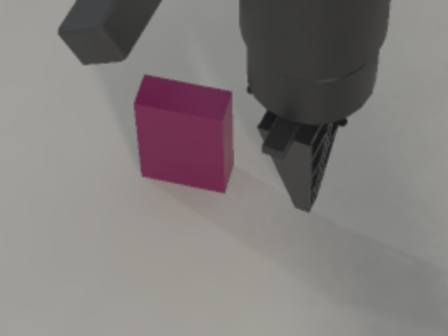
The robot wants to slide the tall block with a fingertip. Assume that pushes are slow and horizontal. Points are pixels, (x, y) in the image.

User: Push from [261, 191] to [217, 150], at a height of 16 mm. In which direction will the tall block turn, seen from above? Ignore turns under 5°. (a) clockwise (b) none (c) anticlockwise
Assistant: c
